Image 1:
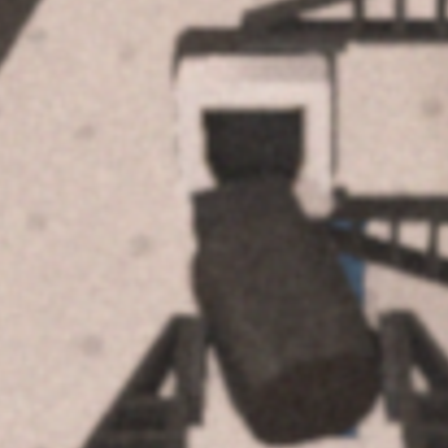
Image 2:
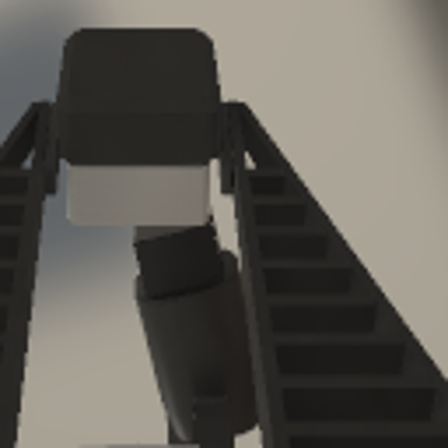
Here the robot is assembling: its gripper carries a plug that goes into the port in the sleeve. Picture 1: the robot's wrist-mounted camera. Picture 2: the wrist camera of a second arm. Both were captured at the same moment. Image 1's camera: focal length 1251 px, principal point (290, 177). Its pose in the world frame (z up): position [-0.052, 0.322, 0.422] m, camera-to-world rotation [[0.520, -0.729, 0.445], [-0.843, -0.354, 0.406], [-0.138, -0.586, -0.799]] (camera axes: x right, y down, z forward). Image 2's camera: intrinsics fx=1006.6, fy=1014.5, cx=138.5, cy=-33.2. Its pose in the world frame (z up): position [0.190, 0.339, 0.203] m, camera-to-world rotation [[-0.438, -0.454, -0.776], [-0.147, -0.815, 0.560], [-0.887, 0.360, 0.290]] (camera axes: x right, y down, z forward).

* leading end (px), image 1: (238, 215)
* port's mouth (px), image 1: (254, 152)
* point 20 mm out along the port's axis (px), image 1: (252, 213)
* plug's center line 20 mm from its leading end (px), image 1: (277, 307)
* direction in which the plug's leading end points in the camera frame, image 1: [-0.30, -0.63, 0.72]
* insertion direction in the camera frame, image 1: [-0.01, -0.45, 0.89]
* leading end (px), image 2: (172, 218)
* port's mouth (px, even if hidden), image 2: (138, 182)
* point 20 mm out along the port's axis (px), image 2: (138, 273)
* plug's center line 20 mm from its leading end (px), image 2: (197, 321)
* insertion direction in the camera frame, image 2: [0.00, -0.92, -0.39]
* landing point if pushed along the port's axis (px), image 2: (173, 173)
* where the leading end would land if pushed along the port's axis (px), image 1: (240, 186)

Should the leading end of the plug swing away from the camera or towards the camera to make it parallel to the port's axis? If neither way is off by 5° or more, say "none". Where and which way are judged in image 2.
towards

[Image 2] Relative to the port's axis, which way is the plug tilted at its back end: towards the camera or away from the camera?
towards

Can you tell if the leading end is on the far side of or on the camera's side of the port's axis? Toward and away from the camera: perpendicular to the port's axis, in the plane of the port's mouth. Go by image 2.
far side

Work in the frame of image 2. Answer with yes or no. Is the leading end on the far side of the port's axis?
yes

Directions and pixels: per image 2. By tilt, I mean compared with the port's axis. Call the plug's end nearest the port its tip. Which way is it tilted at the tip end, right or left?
left

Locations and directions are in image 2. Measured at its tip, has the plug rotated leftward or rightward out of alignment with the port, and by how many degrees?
Leftward, 14.2°
